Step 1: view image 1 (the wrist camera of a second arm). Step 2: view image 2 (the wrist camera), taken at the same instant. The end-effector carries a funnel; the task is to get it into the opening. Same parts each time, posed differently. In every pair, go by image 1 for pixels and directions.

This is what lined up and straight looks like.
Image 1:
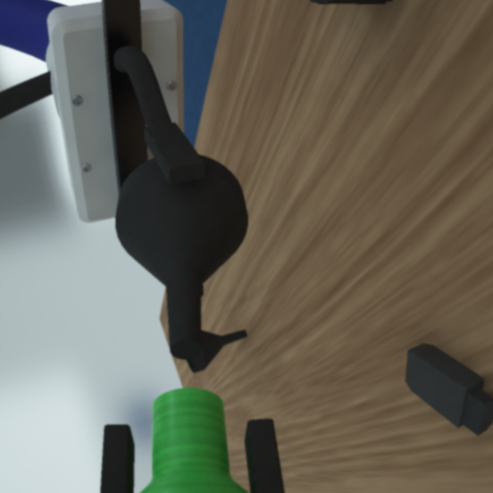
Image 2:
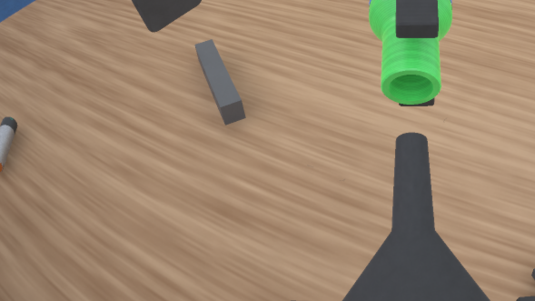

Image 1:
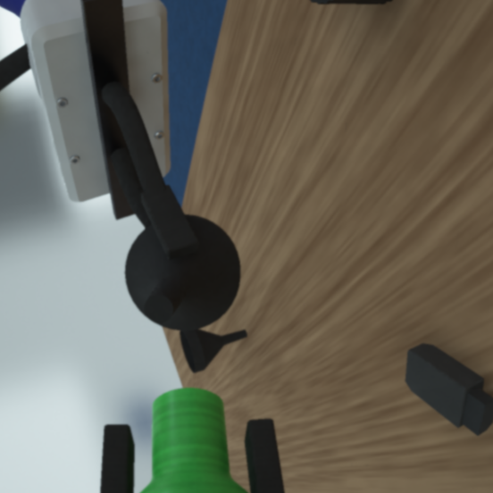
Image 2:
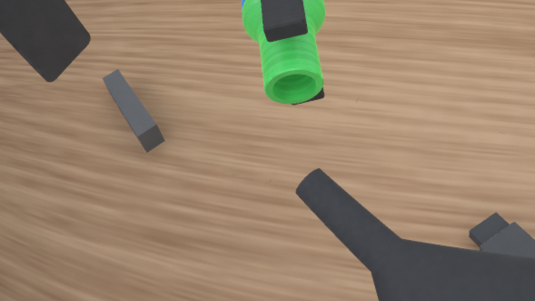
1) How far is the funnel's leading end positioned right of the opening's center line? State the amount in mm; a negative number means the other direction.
-7.0
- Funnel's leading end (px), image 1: (158, 309)
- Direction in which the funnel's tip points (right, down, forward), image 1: [-0.06, 0.13, -0.99]
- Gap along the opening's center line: 31.1 mm
